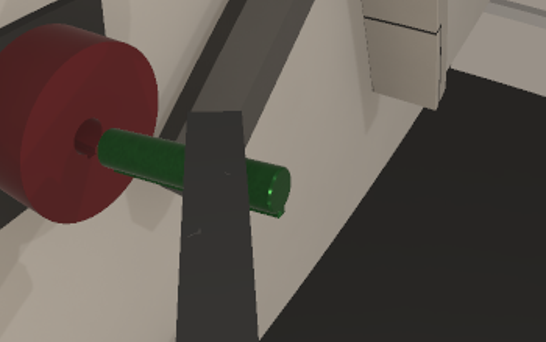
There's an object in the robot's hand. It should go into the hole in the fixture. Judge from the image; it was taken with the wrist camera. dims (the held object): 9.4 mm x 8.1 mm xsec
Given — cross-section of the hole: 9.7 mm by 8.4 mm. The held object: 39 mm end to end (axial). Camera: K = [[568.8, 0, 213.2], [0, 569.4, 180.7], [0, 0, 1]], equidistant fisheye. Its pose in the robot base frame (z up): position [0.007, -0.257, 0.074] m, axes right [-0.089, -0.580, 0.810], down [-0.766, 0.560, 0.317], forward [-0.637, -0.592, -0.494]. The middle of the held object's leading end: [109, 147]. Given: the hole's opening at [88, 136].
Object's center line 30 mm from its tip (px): [235, 179]
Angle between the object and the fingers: 57.8 degrees
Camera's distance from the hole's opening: 12.2 cm
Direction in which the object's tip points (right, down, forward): [-0.83, -0.22, 0.51]
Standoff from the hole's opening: 7.5 mm
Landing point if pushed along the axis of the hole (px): [84, 135]

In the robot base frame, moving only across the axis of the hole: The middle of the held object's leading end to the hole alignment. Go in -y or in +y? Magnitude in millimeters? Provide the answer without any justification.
-y, 0.9 mm

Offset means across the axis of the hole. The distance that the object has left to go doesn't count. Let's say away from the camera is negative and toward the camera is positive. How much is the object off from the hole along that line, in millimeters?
+1.2 mm

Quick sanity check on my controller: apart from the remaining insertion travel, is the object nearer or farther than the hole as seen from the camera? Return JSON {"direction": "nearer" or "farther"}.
{"direction": "nearer"}

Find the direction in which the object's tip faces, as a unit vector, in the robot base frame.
[-0.08, 0.06, -0.99]

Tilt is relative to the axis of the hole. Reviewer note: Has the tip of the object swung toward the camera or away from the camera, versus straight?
The tip has swung 4.7° away from the camera.

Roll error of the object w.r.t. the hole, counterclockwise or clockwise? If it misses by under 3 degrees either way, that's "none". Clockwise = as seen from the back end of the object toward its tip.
none

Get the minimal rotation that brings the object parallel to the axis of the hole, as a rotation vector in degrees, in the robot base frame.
[-4, -9, 0]

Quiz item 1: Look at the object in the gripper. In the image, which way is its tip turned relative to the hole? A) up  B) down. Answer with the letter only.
B

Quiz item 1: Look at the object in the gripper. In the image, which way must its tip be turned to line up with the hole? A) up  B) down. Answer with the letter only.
A
